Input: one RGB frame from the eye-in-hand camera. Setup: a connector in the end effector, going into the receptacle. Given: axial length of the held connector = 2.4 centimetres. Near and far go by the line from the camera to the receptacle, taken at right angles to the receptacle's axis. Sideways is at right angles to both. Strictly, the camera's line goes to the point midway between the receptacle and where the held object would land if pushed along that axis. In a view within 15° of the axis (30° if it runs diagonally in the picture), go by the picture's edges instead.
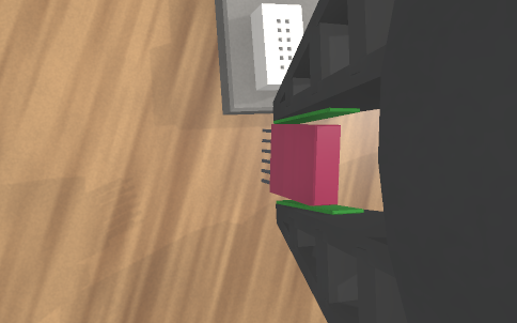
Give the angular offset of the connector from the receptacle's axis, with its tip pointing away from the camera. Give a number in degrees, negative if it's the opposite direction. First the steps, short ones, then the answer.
Tip at [267, 155]
20 mm back along its center line: [316, 163]
If it were straight, that would be at [309, 151]
The difference has a component of 1.9 px farther from the camera
At about 4.34 px/mm, that's 1.9 / 4.34 = 0.4 mm
Its back end leans asin(0.4 / 20) = 1° that way, so its tip points closer to the camera
So: -1

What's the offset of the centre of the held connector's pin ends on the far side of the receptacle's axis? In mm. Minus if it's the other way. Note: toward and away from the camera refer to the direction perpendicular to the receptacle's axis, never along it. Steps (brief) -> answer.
Tip at [267, 155], receptacle at [284, 44]
Gap along the axis ≈ 2.5 mm
Pushed straight in, it lands at [263, 155]
Its miss has a component of 61.5 px closer to the camera
Scale that way ≈ 3.4 px/mm
Offset = 61.5 / 3.4 = 18.1 mm
So: -18.1

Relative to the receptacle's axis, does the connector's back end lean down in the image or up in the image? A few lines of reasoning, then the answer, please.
Tip at [267, 155]
20 mm back along its center line: [316, 163]
If it were straight, that would be at [309, 151]
The difference has a component of 14.5 px down in the image
At about 4.81 px/mm, that's 14.5 / 4.81 = 3.0 mm
Its back end leans asin(3.0 / 20) = 9° that way, so its tip points up in the image
So: down
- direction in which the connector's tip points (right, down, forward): [-0.32, -0.07, 0.95]
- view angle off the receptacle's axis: 33 degrees
